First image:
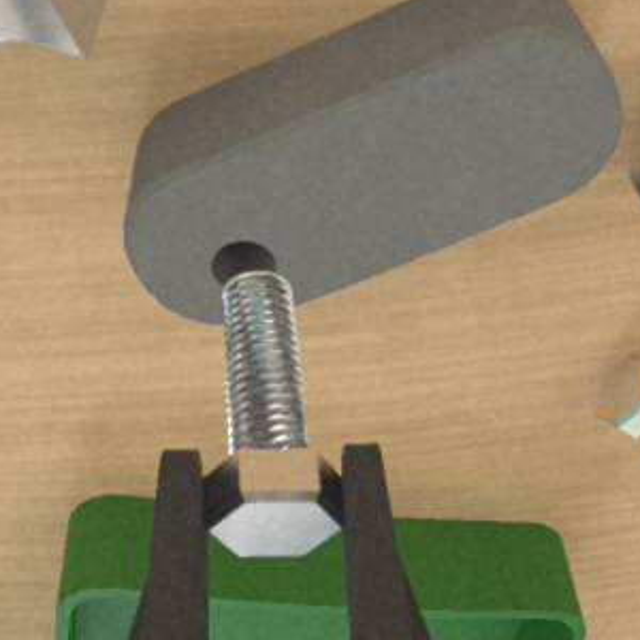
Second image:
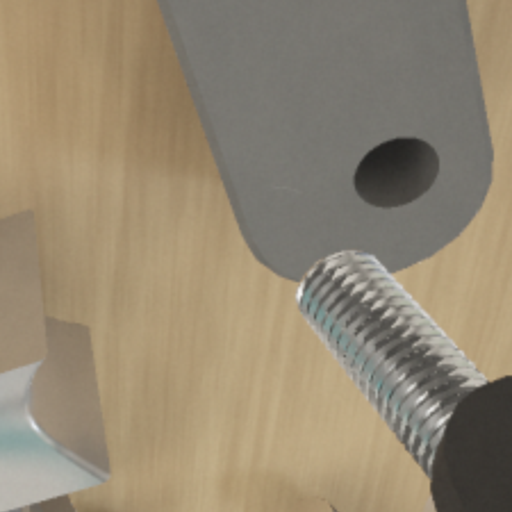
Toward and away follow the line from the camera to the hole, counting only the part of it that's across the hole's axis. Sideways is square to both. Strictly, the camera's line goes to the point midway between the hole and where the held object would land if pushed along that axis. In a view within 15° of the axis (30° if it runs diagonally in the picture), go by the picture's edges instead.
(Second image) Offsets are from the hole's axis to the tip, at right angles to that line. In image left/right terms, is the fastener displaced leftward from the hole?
Yes

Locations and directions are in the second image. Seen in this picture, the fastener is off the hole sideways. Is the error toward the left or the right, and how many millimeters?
Toward the left, 9.5 mm

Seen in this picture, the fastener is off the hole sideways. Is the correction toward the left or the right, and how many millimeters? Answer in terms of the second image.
Toward the right, 9.5 mm

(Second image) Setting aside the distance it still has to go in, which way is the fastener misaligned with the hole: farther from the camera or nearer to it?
Nearer

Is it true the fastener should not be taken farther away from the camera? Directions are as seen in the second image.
No

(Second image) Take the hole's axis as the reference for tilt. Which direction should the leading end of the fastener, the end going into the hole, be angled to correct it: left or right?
right

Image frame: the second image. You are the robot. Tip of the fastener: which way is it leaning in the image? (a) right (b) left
b

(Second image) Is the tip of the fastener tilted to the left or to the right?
The tip is tilted to the left.
